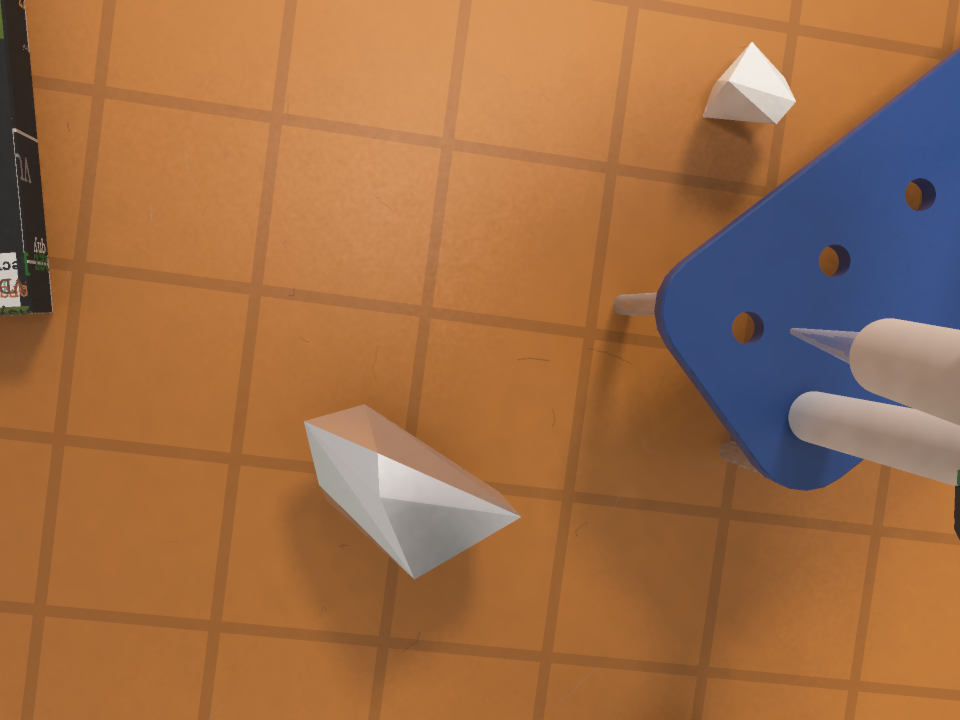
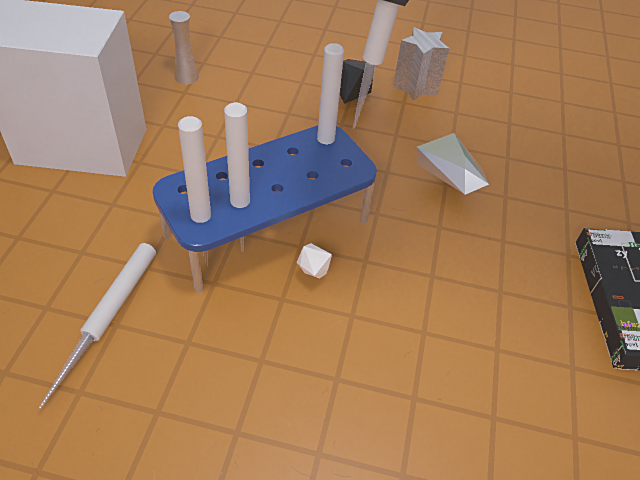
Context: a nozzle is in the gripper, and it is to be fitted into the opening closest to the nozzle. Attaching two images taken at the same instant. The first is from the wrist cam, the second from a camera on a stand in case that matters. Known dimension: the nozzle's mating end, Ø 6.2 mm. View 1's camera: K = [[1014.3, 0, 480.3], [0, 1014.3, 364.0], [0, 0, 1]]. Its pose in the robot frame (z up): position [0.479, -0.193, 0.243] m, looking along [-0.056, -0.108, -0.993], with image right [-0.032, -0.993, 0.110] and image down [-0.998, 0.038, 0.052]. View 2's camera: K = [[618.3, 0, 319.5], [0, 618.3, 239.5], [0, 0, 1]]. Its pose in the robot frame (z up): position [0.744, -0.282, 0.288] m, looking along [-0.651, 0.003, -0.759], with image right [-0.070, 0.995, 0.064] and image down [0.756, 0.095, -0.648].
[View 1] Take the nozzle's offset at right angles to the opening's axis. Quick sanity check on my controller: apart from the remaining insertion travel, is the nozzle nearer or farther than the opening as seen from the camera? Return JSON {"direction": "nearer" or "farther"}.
{"direction": "nearer"}

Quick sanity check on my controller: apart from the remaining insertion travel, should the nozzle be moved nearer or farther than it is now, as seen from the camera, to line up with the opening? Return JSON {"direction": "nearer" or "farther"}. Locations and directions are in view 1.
{"direction": "farther"}

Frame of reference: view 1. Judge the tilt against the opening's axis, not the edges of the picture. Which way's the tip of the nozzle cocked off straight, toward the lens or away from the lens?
Away

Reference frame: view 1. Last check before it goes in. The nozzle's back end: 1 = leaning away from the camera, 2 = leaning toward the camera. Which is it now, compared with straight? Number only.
2

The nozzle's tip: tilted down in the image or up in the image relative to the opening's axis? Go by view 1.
up

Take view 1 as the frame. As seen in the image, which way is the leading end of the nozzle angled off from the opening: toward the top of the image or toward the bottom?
top
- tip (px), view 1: [793, 331]
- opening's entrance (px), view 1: [748, 328]
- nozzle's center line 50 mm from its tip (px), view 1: [908, 362]
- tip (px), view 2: [353, 127]
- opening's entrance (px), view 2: [346, 162]
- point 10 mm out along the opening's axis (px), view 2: [347, 149]
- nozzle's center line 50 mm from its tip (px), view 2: [376, 46]
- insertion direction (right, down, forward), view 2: [-0.06, 0.65, 0.76]
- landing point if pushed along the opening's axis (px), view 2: [349, 162]
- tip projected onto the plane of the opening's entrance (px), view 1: [740, 328]
